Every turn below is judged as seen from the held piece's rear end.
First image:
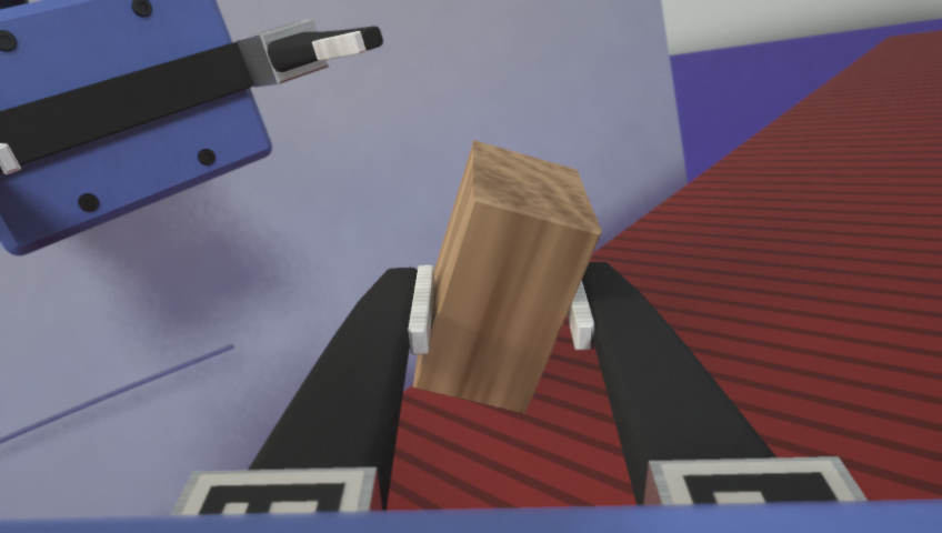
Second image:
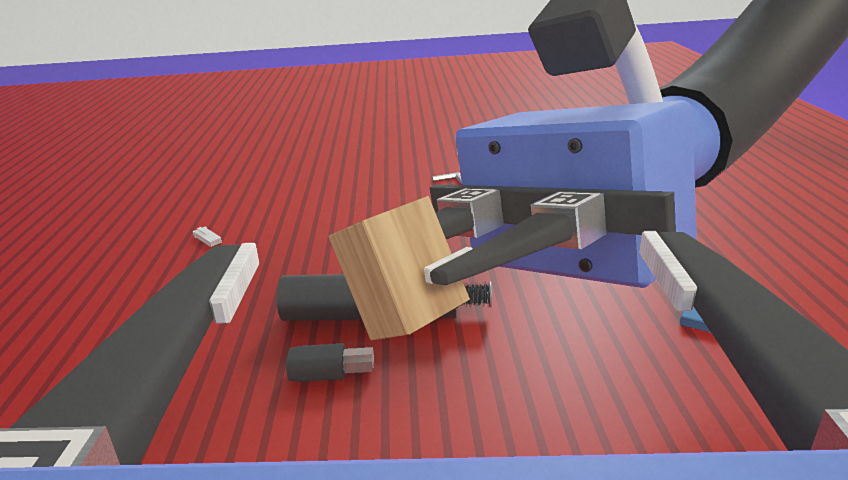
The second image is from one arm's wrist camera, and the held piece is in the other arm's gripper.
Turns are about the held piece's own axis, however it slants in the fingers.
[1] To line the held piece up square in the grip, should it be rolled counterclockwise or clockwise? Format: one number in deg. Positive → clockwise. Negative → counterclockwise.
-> -18
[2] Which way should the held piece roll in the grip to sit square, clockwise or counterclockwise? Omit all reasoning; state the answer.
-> Counterclockwise
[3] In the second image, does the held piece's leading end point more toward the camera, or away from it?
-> Toward
